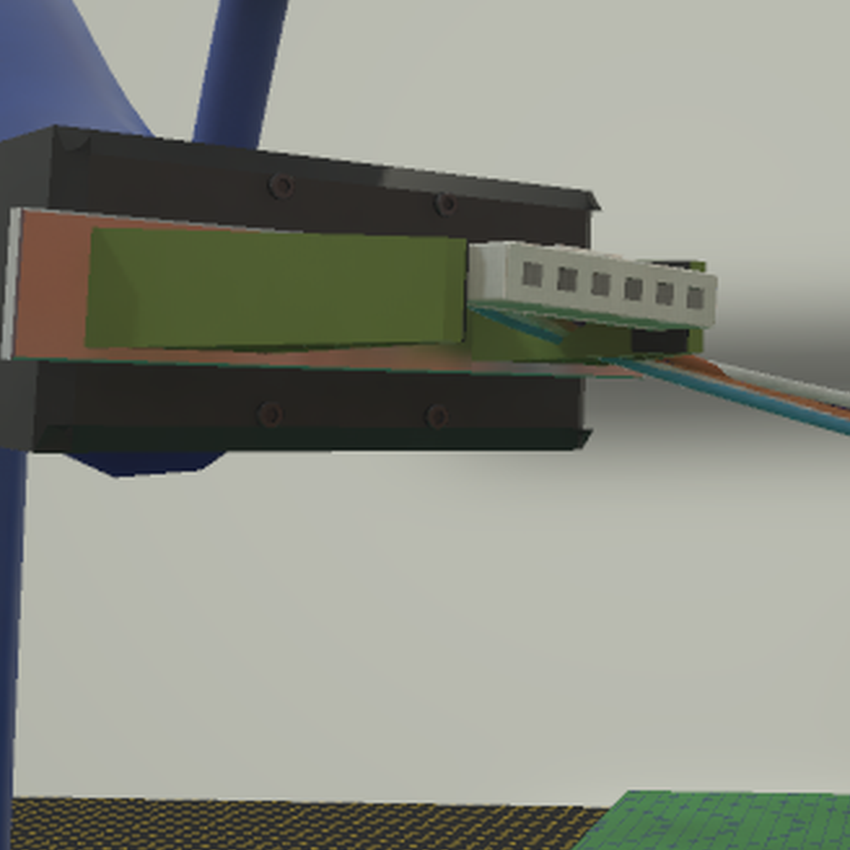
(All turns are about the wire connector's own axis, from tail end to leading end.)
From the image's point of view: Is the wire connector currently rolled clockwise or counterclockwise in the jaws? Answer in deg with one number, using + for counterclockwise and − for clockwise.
-3
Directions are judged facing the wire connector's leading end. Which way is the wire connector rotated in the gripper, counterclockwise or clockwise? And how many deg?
Clockwise, 3°
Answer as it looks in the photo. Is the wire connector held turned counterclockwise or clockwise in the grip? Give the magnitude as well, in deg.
Clockwise, 3°
